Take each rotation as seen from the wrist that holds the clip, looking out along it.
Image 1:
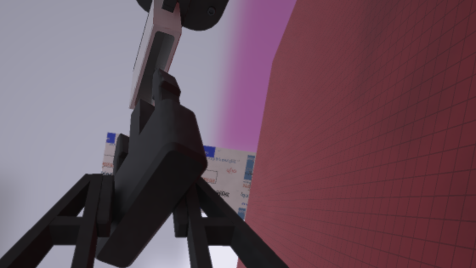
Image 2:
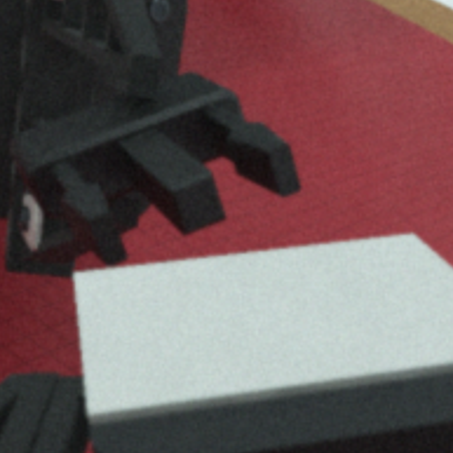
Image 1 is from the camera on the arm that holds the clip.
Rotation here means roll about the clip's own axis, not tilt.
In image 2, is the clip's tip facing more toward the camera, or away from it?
toward
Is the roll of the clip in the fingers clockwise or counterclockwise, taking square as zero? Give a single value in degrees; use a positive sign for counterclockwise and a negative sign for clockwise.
-28
